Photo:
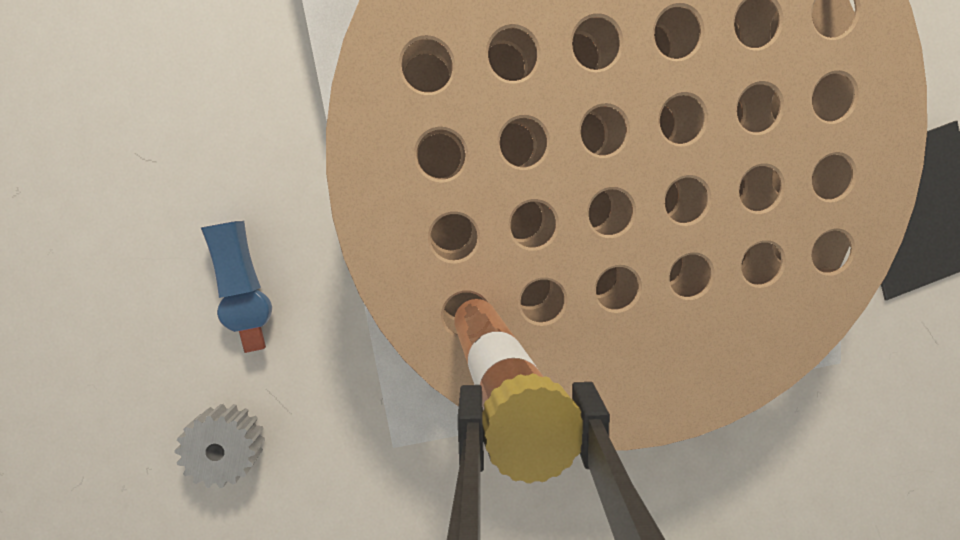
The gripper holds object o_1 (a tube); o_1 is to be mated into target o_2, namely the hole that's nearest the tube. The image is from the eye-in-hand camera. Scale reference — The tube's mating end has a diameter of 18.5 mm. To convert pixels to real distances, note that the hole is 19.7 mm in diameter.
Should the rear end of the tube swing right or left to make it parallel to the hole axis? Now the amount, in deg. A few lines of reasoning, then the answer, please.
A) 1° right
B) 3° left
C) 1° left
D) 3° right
Tip at (475, 319)
50 mm back along its center line: (495, 357)
If it were straight, that would be at (490, 364)
The difference has a component of 6.7 px right
At about 3.02 px/mm, that's 6.7 / 3.02 = 2.2 mm
Its rear end leans asin(2.2 / 50) = 3° that way, so its tip points left
Answer: B

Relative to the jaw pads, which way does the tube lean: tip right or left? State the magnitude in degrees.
Left, 8°

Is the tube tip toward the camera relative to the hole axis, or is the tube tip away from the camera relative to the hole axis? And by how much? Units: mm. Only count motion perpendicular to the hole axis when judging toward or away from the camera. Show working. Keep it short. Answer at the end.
Tip at (475, 319), hole at (466, 314)
Gap along the axis ≈ 0.6 mm
Pushed straight in, it lands at (475, 319)
Its miss has a component of 6.8 px away from the camera
Scale that way ≈ 2.22 px/mm
Offset = 6.8 / 2.22 = 3.1 mm
Answer: Away, 3.1 mm

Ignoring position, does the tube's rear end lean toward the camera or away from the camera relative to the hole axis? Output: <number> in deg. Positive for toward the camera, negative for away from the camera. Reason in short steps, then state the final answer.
Tip at (475, 319)
50 mm back along its center line: (495, 357)
If it were straight, that would be at (490, 364)
The difference has a component of 5.1 px toward the camera
At about 2.82 px/mm, that's 5.1 / 2.82 = 1.8 mm
Its rear end leans asin(1.8 / 50) = 2° that way, so its tip points away from the camera
Answer: 2

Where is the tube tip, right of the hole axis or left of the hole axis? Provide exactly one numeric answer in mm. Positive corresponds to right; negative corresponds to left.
3.2
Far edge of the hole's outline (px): (472, 335)
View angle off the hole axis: 17°
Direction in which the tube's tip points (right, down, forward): [-0.14, -0.15, 0.98]
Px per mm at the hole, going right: 2.3
